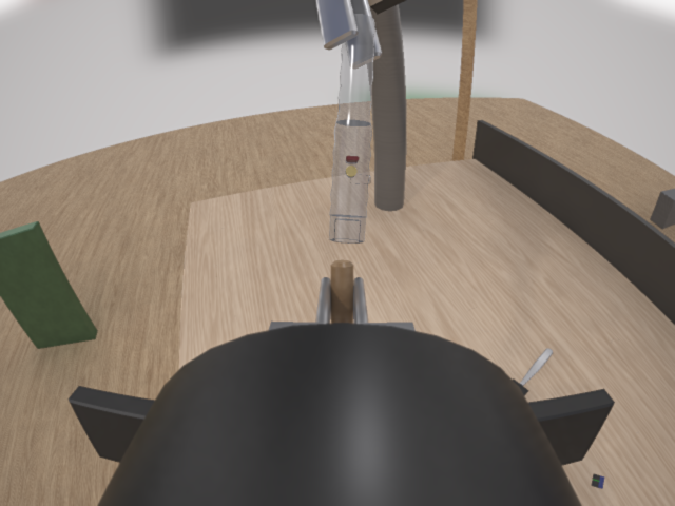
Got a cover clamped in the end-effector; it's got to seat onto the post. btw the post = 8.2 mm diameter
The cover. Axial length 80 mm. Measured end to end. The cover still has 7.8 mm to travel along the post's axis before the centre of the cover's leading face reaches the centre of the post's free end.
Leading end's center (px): (346, 240)
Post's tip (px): (342, 261)
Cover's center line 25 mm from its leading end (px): (351, 167)
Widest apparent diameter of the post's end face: 16 px
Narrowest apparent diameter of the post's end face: 3 px
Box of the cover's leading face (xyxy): [328, 238, 364, 243]
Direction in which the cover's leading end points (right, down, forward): [-0.06, 0.99, 0.16]
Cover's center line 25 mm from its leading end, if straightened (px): (346, 167)
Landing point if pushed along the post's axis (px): (346, 263)
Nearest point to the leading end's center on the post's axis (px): (342, 239)

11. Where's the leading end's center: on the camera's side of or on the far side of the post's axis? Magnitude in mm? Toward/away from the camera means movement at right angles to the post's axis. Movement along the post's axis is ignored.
3.8 mm to the camera's side

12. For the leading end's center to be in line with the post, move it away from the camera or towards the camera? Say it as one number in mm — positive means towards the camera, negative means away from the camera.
-3.8

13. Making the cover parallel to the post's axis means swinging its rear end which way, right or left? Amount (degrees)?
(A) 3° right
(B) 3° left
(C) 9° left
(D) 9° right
B

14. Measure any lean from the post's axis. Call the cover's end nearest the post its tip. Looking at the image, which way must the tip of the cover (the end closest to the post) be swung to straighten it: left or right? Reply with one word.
right
